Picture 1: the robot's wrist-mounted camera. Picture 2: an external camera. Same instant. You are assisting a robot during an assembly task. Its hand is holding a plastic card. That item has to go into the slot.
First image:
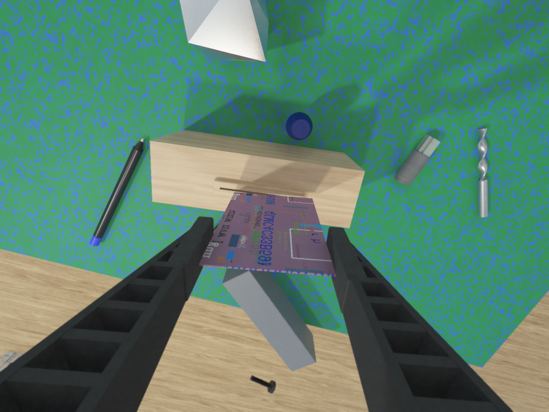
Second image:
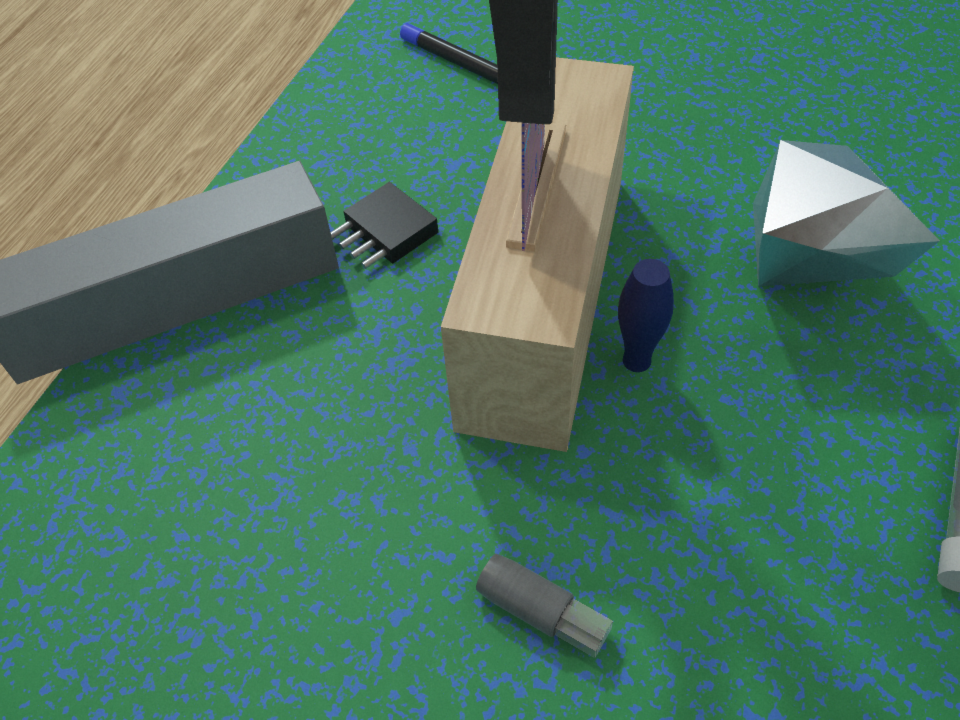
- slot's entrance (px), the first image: [258, 193]
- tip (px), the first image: [273, 195]
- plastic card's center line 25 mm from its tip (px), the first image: [272, 209]
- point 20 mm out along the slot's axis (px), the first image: [256, 204]
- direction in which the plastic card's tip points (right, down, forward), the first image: [0.02, -0.38, 0.93]
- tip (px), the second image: [533, 195]
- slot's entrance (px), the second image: [537, 179]
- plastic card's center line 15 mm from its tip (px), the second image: [534, 163]
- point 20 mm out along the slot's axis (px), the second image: [538, 135]
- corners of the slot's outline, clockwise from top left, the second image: [548, 131], [552, 131], [525, 231], [521, 230]
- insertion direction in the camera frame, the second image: [0.03, 0.59, 0.81]
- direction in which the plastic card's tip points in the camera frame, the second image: [0.03, 0.59, 0.81]
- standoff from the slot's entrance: 1.8 mm
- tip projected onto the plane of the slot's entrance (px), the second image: [533, 199]
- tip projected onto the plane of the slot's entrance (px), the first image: [273, 194]
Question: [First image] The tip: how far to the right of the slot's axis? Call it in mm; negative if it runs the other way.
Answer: 10.3
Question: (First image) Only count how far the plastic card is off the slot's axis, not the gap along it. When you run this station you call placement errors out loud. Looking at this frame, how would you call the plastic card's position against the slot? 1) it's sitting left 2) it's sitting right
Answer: 2
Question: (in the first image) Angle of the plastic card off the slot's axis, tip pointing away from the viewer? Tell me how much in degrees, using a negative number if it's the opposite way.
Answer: 0
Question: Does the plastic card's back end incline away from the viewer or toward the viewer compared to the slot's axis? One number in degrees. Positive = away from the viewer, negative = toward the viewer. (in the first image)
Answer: 0
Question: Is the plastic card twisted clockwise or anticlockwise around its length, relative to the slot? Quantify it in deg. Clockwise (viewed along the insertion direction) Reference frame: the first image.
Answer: 3° anticlockwise
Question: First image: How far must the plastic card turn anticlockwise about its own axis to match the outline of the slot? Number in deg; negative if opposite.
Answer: -3
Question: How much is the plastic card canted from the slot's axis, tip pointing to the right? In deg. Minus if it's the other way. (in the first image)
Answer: 0
